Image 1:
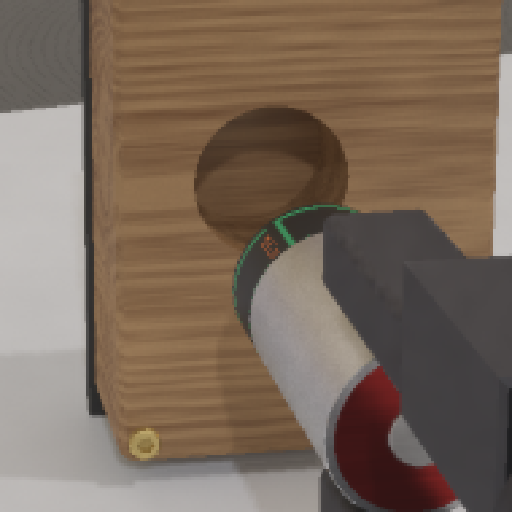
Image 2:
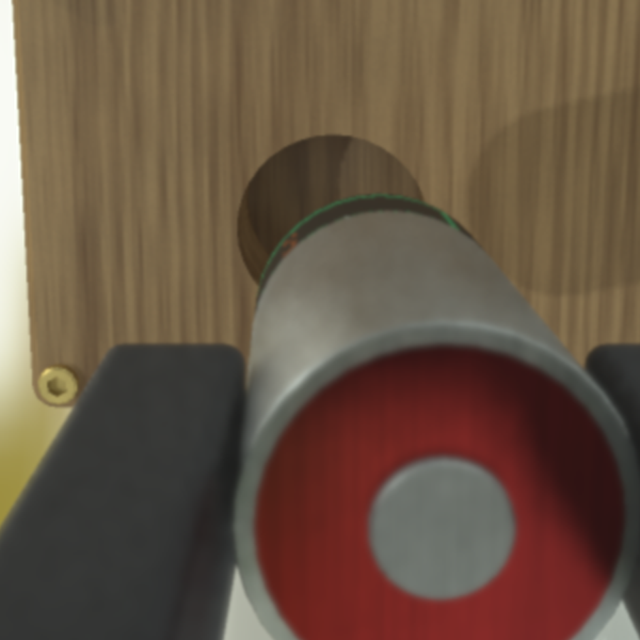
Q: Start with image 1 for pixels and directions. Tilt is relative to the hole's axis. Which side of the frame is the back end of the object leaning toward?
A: Right
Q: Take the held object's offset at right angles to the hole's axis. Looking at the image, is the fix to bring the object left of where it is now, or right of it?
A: The fix is to bring it right.
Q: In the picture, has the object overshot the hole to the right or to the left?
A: It has overshot to the left.
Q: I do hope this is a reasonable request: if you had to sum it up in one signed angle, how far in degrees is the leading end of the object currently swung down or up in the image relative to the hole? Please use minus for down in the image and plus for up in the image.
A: +3°
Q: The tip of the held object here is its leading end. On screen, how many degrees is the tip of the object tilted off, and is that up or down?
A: 3°, up
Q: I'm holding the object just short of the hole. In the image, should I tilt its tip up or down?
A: Down
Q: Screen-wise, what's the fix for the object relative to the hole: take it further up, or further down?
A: Take it further up on the screen.
